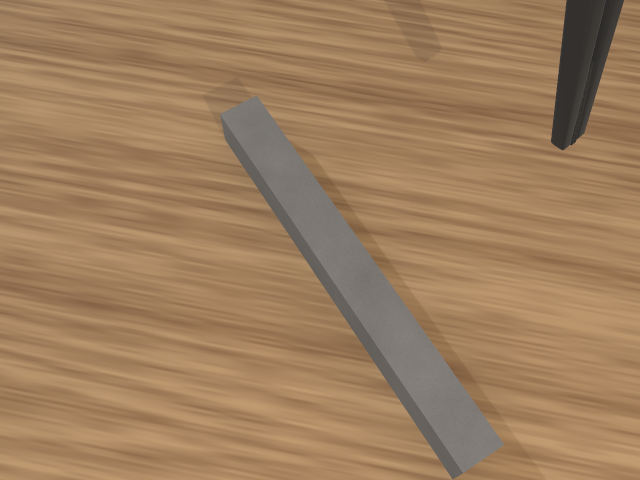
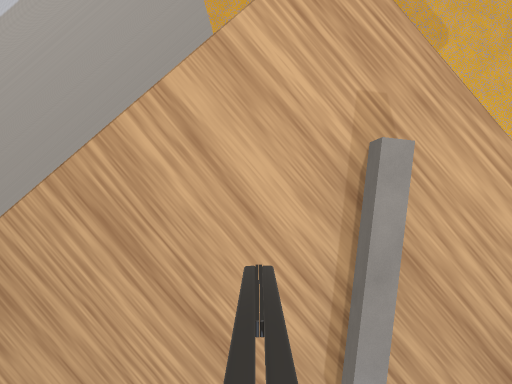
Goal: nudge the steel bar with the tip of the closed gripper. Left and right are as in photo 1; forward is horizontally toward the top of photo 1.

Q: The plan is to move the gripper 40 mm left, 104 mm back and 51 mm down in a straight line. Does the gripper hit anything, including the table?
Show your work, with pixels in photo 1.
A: Path of the gripper's tip: (567, 139) to (466, 420)
Height above the table: 98 mm to 47 mm
Nothing is in the way.
Answer: No.
